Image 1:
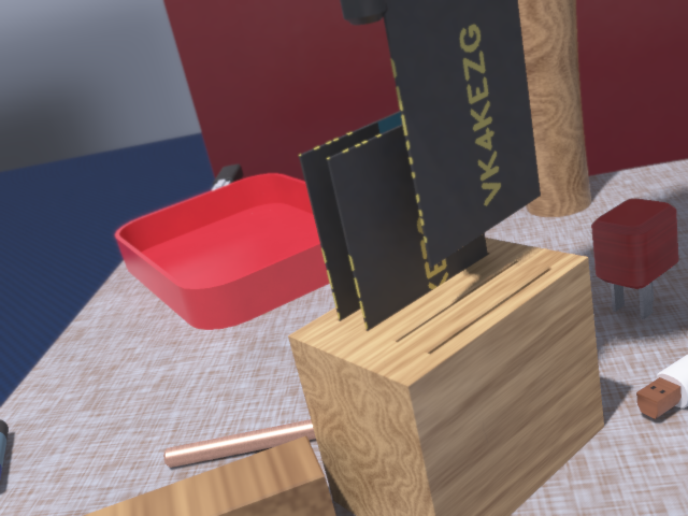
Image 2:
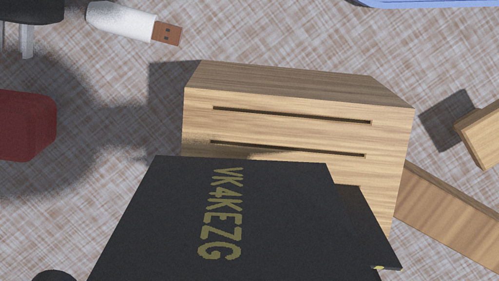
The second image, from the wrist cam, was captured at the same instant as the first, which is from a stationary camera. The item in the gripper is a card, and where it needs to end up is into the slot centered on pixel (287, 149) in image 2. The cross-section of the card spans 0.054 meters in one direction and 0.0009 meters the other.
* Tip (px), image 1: [488, 229]
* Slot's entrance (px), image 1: [460, 297]
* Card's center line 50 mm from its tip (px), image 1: [463, 61]
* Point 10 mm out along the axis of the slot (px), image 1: [455, 267]
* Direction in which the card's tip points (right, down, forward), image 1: [0.22, 0.90, 0.39]
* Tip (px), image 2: [240, 160]
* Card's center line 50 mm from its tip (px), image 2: [237, 240]
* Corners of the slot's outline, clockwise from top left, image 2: [213, 140], [362, 154], [361, 157], [213, 143]
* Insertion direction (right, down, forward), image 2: [0.00, -0.31, 0.95]
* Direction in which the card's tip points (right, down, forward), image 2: [0.00, -0.31, 0.95]
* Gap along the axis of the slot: 15.0 mm
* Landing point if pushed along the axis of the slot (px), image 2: [241, 144]
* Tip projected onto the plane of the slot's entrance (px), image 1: [495, 274]
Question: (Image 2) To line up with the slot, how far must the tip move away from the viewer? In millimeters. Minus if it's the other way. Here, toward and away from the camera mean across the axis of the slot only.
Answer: 3.1
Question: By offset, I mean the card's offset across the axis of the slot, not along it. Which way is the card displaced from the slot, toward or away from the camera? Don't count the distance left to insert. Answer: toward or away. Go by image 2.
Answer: toward
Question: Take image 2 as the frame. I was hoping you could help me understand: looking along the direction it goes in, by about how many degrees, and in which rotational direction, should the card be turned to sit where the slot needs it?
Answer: 3° clockwise
